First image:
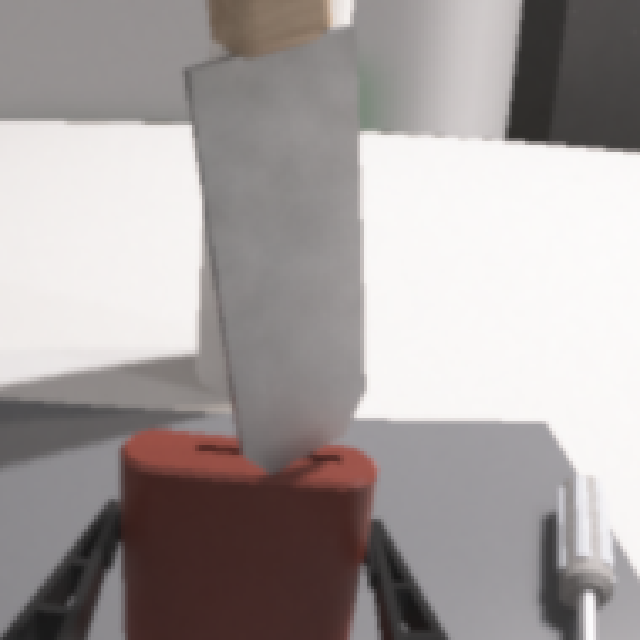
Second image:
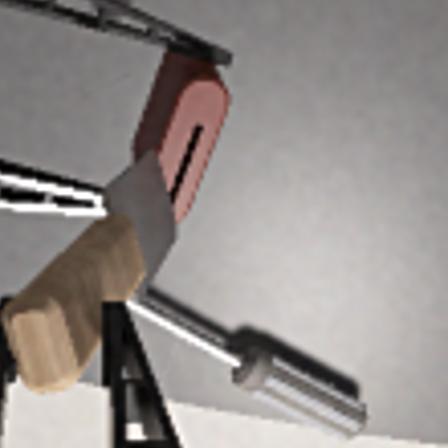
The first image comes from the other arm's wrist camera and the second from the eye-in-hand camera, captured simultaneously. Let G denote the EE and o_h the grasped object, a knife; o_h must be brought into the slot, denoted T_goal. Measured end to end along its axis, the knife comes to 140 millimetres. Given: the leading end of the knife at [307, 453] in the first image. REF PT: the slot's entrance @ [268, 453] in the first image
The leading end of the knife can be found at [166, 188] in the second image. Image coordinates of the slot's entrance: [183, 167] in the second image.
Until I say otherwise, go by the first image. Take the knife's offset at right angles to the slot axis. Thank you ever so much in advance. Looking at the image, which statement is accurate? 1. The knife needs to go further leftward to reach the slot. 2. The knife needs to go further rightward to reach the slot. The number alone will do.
1

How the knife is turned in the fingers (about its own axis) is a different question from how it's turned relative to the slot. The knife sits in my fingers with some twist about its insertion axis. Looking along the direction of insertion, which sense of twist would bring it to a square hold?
Clockwise

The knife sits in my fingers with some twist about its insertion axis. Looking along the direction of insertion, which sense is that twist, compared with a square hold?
Counterclockwise

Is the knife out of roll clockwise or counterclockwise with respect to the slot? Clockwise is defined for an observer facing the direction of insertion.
Counterclockwise

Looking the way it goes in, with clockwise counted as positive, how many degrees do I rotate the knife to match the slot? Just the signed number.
+35

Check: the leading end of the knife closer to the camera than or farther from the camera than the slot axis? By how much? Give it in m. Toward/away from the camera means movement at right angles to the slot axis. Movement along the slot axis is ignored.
Closer, 0.0027 m

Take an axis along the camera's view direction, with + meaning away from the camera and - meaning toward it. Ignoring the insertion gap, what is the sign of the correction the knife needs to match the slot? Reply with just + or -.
+

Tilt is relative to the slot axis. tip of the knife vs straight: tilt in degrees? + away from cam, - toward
+16°

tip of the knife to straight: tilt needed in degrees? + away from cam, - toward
-16°

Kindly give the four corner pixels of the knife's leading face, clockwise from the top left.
[269, 472], [342, 432], [344, 435], [271, 475]

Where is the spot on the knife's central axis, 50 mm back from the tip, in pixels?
[287, 206]

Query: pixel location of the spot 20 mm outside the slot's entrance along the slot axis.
[277, 353]

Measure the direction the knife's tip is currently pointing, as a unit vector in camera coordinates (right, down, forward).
[0.09, 0.83, 0.54]

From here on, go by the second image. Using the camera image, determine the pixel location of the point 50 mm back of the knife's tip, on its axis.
[137, 225]

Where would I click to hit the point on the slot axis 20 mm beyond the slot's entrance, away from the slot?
[191, 194]

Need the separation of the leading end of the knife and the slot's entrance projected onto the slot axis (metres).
0.0024 m

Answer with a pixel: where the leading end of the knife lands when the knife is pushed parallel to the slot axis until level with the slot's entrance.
[166, 185]

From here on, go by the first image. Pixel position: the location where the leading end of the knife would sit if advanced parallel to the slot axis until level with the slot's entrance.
[306, 464]
